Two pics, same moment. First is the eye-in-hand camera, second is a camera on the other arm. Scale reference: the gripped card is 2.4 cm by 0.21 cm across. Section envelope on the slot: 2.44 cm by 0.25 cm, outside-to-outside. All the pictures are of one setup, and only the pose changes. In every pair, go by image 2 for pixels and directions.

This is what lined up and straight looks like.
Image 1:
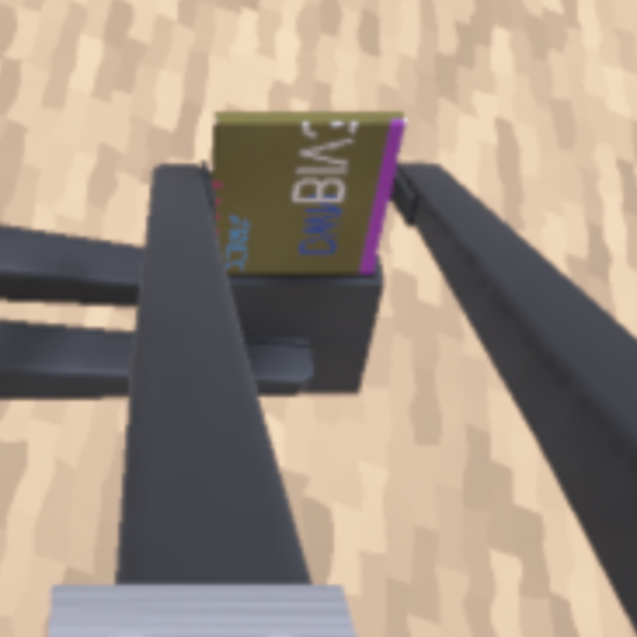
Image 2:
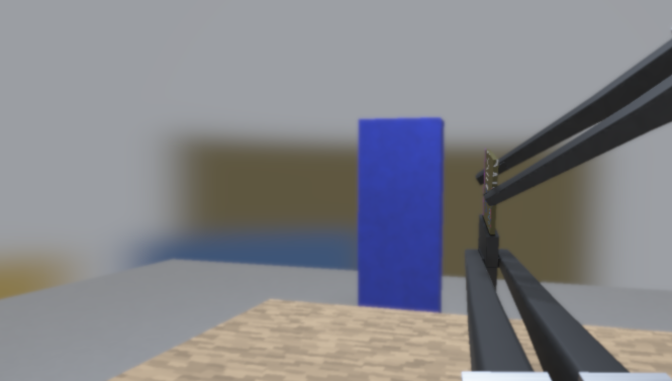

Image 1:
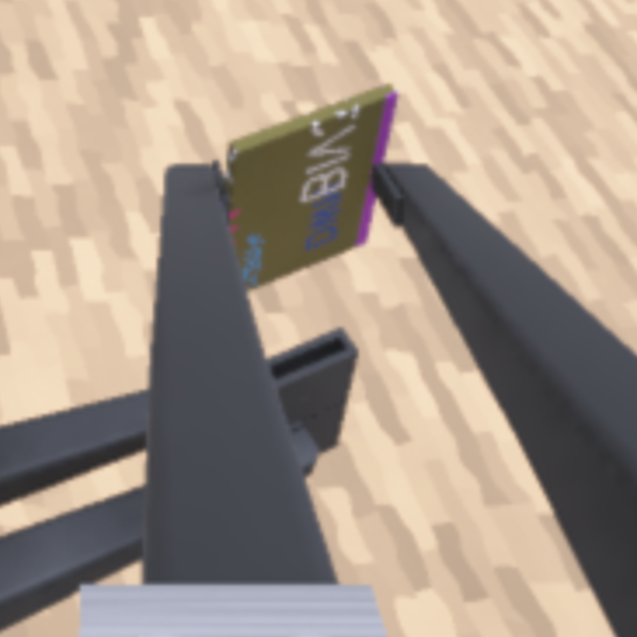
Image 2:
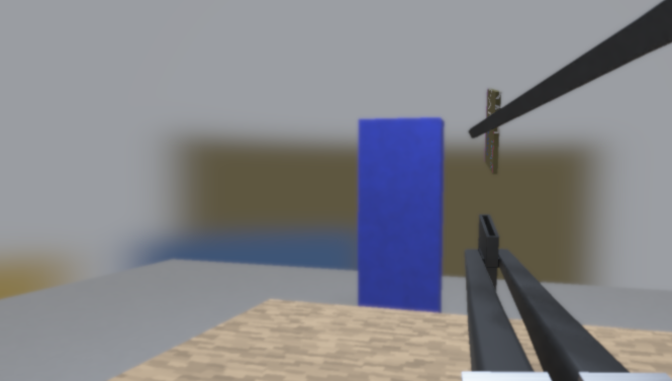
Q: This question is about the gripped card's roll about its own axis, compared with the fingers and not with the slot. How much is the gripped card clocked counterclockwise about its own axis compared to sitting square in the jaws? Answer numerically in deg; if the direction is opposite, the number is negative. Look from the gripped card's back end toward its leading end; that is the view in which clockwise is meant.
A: 25
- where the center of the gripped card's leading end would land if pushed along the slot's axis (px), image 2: (488, 224)

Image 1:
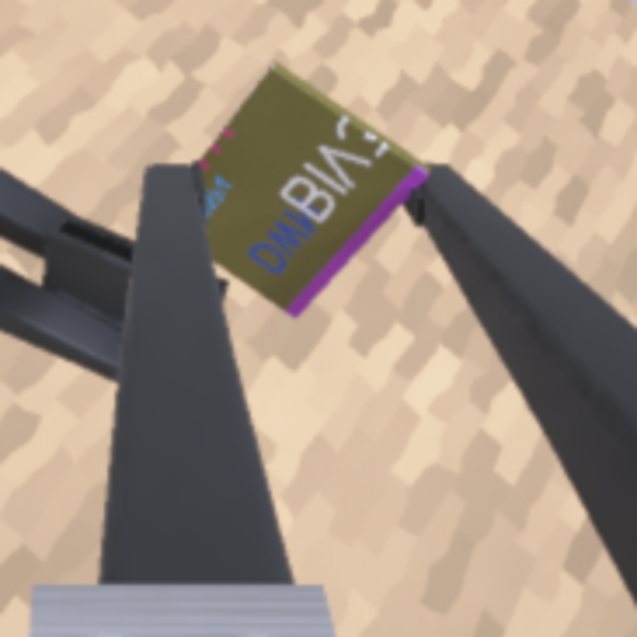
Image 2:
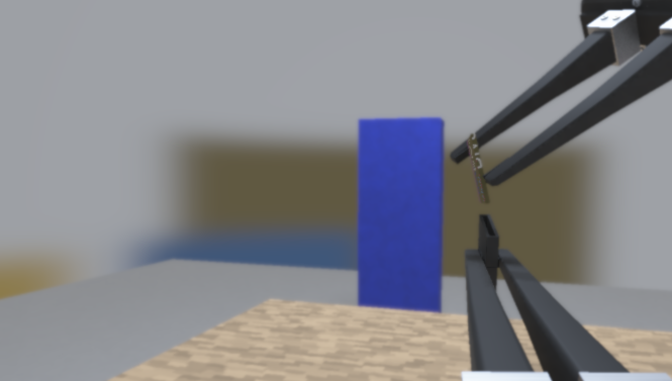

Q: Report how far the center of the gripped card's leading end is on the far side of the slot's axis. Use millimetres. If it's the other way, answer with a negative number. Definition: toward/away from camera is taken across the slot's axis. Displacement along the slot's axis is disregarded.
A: 13

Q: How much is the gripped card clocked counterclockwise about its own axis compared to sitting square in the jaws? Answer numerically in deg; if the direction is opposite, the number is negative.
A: -23
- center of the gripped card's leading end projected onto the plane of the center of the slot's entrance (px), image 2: (484, 214)

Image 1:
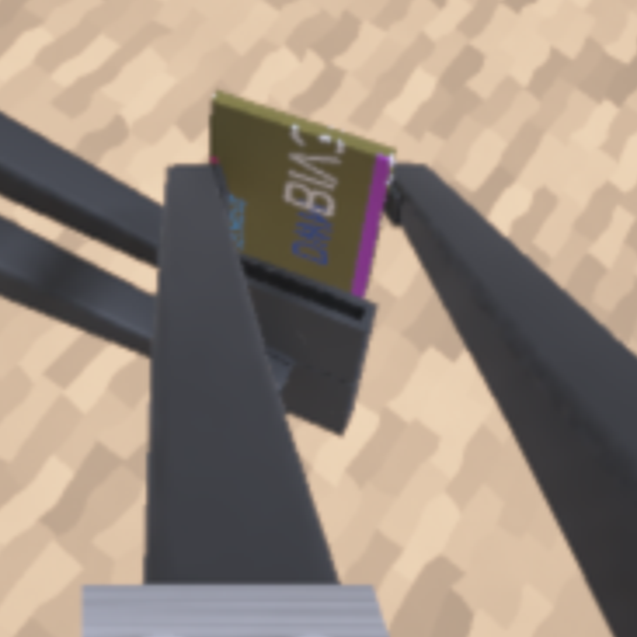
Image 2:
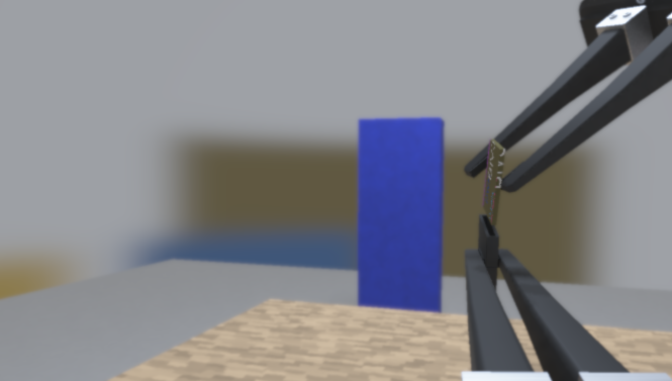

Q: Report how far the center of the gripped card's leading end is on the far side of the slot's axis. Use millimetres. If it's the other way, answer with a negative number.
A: 0

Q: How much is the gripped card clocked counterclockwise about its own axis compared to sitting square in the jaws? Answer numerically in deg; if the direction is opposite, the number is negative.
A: -25
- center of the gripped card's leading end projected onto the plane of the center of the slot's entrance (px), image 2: (488, 224)

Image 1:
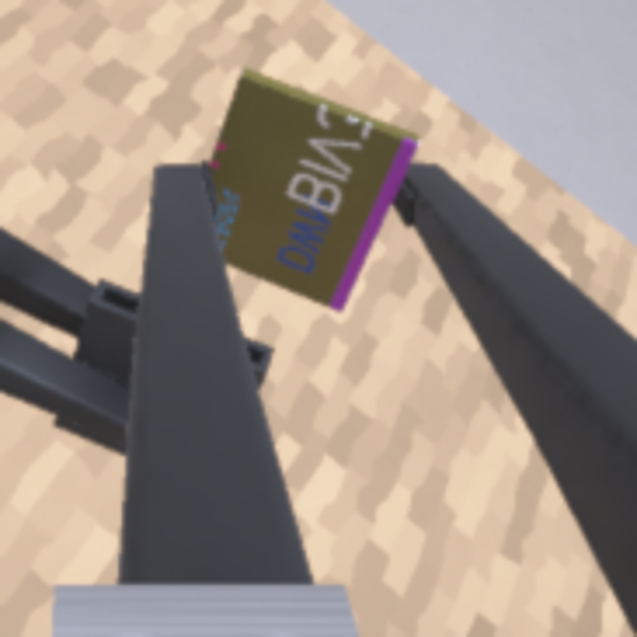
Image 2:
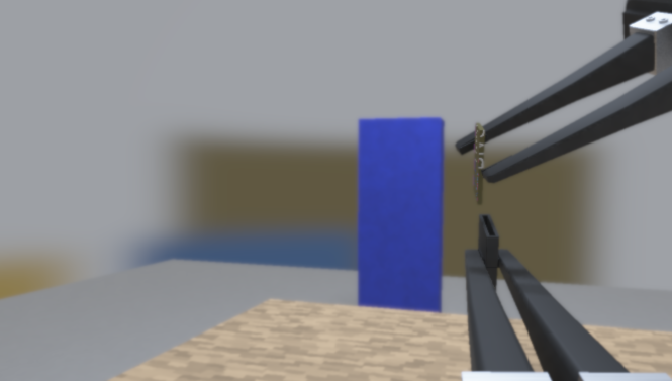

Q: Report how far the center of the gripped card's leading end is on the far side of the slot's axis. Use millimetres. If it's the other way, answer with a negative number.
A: 7

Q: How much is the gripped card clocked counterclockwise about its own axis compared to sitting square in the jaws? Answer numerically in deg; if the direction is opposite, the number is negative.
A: -21
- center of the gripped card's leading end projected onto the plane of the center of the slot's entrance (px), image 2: (476, 218)
